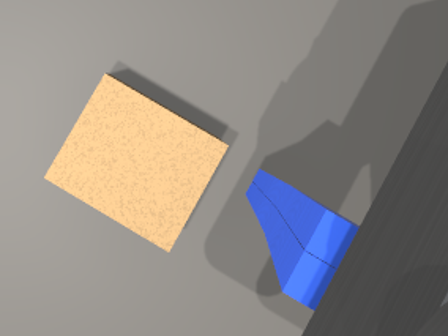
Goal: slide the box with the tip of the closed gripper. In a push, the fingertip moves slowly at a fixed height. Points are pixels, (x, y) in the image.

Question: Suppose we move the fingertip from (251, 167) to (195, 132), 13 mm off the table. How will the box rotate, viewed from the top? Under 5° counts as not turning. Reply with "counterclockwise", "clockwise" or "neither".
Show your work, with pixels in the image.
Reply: In the image, it goes mostly left.
The center of mass is at (136, 155).
The push's line passes above the center of mass.
Pushing left, above the center of mass, turns it counterclockwise.
Answer: counterclockwise
